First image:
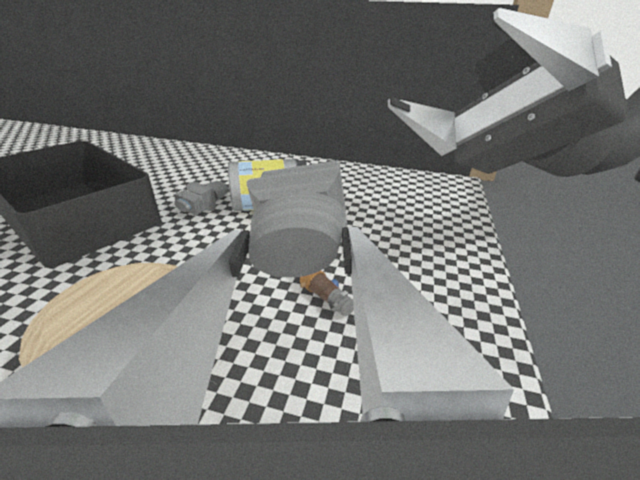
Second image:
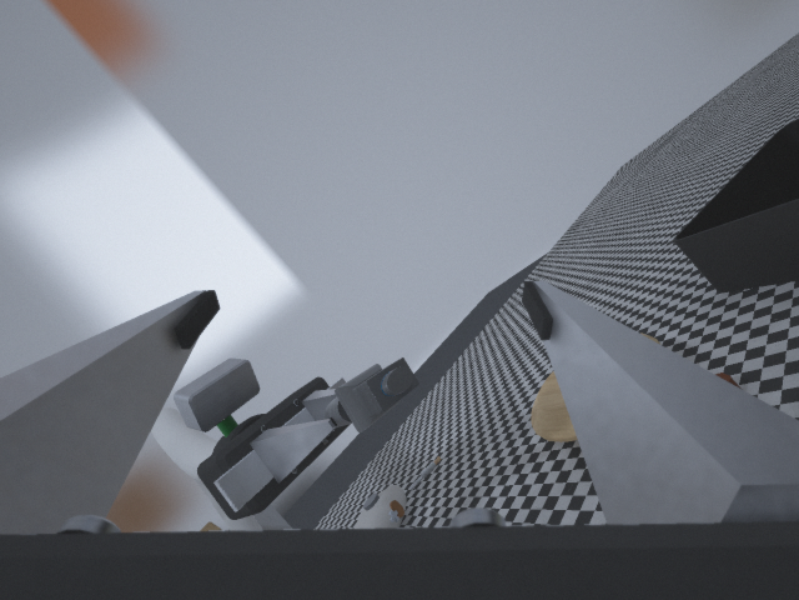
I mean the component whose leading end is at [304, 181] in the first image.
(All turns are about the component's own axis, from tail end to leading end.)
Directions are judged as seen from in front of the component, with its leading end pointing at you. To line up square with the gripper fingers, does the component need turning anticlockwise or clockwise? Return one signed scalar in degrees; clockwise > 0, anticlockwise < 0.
-7
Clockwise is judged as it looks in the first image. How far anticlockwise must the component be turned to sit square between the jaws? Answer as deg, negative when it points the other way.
-7
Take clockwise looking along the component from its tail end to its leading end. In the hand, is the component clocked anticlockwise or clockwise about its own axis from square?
Anticlockwise
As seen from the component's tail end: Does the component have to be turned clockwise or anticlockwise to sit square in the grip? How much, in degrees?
Clockwise, 7°
